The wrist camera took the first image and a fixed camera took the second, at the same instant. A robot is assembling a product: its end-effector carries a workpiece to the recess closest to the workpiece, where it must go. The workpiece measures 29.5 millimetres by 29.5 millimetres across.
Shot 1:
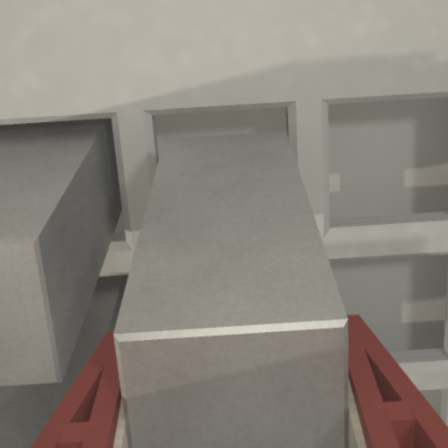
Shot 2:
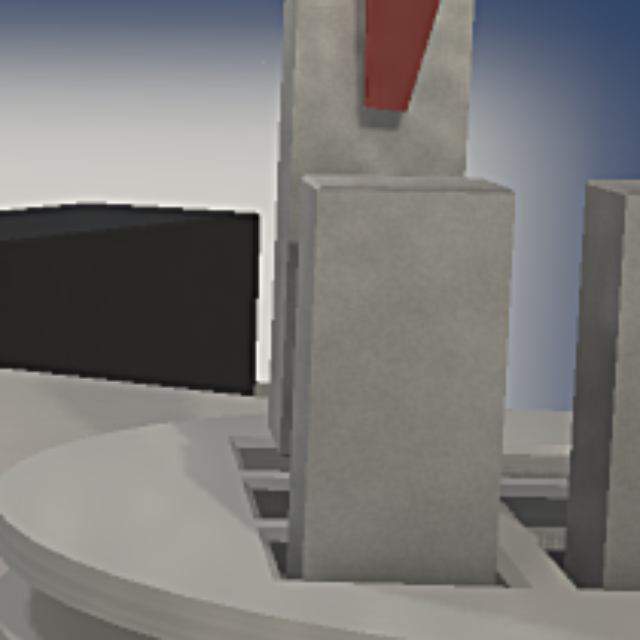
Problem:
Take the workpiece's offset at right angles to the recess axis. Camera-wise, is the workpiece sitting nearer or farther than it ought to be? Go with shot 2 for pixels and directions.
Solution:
farther
